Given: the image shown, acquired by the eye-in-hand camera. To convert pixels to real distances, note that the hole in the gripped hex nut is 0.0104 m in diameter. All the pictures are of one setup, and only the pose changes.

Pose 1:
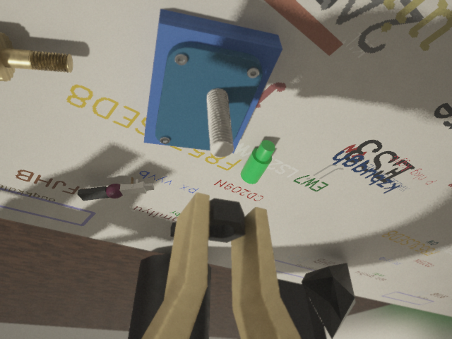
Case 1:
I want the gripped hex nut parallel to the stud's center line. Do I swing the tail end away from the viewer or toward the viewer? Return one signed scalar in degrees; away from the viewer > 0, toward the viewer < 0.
2
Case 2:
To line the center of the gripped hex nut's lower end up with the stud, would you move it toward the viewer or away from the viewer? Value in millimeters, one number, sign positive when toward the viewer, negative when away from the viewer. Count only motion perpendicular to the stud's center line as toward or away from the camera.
2.8
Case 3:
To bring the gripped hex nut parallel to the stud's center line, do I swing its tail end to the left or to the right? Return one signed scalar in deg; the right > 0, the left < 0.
4

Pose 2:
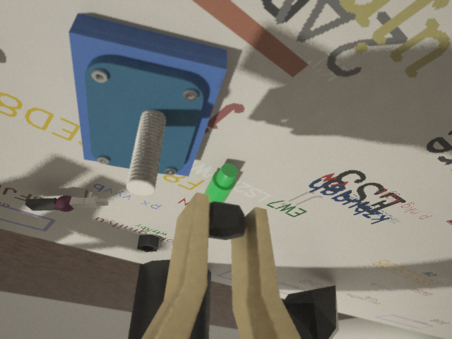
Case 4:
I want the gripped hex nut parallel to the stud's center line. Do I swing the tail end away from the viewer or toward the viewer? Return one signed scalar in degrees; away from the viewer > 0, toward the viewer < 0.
-7
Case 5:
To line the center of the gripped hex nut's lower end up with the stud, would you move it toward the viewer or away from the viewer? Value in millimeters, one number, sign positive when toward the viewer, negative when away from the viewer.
8.4
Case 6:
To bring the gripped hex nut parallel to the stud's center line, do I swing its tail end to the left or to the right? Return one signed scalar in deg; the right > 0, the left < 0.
2

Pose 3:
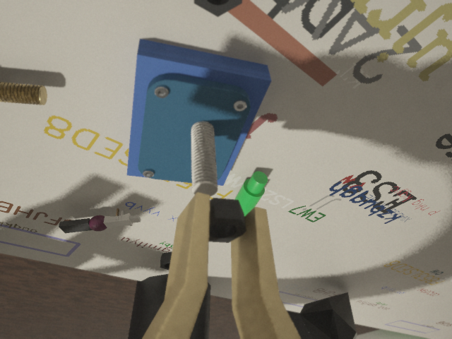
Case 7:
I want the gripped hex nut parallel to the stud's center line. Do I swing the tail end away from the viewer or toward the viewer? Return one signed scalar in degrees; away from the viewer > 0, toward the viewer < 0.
2
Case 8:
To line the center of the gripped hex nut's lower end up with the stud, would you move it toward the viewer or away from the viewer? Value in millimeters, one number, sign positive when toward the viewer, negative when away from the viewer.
3.5
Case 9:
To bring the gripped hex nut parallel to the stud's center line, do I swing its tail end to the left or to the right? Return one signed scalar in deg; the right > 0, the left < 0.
-1

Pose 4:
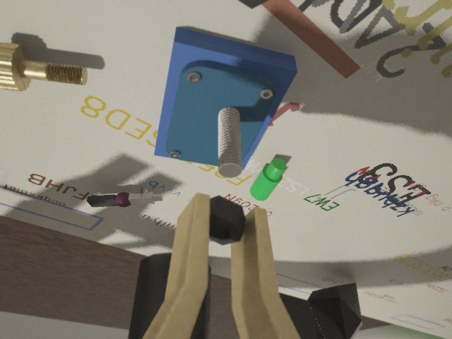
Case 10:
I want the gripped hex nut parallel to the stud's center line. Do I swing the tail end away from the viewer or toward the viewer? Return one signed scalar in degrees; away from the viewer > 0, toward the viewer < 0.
9
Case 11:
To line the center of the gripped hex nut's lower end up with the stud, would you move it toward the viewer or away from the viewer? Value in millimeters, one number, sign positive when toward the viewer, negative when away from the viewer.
0.1
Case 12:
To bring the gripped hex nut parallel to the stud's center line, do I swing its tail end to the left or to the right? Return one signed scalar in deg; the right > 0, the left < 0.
19

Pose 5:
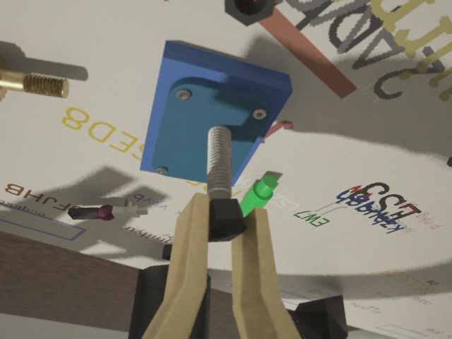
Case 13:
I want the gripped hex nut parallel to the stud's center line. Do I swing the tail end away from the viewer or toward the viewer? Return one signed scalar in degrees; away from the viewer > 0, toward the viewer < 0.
2
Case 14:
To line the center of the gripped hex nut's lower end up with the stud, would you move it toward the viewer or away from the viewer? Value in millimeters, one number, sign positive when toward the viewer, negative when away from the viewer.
-0.1
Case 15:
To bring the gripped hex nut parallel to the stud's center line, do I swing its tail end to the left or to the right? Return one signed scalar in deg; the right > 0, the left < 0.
-11

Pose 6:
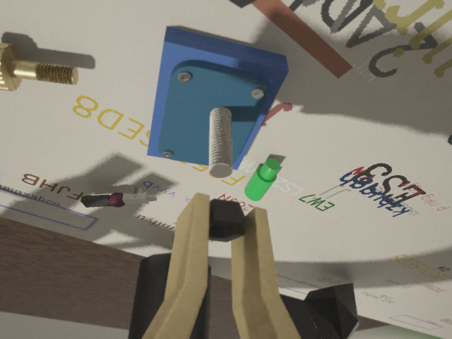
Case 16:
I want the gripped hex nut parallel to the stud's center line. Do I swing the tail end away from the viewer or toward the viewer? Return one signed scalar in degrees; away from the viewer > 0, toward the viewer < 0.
0
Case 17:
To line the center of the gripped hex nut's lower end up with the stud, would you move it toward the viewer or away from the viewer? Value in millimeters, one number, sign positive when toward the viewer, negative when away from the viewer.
0.0
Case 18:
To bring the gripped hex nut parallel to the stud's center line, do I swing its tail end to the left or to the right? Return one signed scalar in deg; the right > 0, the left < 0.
0

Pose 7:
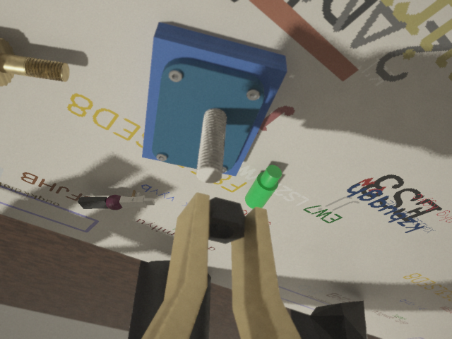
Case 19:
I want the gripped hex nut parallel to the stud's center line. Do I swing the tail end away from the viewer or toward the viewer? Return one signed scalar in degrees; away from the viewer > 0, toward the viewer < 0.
2
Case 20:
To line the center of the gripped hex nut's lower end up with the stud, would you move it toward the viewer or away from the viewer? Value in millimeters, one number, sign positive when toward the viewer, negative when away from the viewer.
5.8
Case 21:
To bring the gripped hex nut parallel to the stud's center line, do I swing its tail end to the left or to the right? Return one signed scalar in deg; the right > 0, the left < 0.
3

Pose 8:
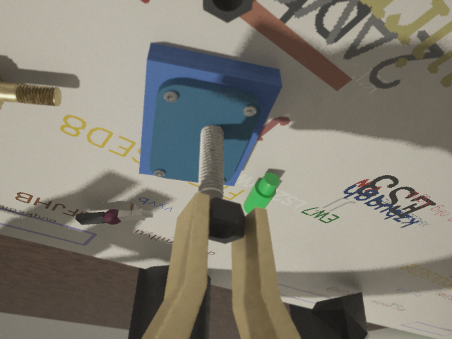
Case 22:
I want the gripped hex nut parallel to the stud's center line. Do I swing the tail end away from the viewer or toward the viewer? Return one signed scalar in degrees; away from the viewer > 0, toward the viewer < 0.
3
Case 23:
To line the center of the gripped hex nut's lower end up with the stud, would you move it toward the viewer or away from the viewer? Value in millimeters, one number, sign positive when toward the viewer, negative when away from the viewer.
1.3
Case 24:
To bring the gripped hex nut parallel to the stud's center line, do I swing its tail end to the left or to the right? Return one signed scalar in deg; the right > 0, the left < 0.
8
